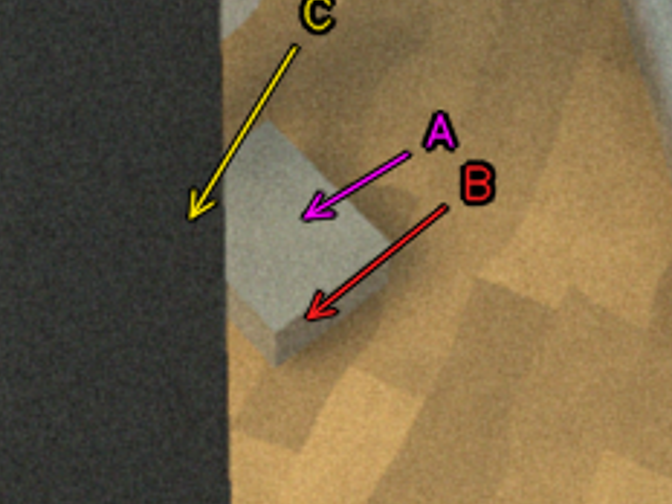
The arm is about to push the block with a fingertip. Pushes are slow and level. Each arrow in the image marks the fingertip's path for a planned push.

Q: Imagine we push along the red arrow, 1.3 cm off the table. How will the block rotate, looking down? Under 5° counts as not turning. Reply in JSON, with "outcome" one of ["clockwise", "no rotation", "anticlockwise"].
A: {"outcome": "clockwise"}
